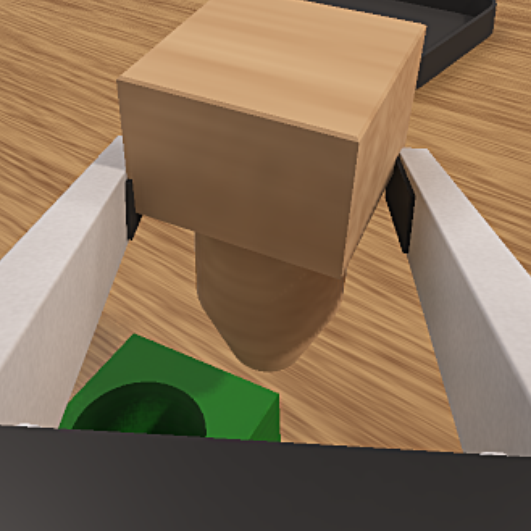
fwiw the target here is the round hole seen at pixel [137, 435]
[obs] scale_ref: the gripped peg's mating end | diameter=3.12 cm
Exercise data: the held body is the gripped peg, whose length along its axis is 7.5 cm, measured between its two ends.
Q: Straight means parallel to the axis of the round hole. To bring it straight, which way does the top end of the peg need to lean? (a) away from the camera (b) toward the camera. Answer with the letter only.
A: a
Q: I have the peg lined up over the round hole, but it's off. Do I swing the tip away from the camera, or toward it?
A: Toward the camera.
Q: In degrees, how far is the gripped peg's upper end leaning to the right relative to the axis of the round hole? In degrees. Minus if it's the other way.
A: +3
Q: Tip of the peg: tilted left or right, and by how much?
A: Left by 3°
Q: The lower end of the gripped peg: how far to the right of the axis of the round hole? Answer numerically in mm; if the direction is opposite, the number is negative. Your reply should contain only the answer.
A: +32.3
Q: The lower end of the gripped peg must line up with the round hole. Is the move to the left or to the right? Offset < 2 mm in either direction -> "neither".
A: left
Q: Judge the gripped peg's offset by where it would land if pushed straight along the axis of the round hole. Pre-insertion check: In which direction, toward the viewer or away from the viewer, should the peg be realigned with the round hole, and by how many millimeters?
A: Toward the viewer, 2.7 mm
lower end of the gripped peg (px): (266, 341)
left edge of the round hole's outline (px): (67, 445)
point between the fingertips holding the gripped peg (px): (269, 166)
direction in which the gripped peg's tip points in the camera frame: [-0.01, 0.80, 0.60]
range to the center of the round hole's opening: 18.7 cm
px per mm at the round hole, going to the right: 4.3
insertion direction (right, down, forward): [0.05, 0.85, 0.53]
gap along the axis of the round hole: 22.4 mm
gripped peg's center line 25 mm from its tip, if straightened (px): (263, 255)
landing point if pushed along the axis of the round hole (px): (269, 407)
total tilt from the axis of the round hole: 6°
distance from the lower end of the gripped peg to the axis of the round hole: 32.4 mm
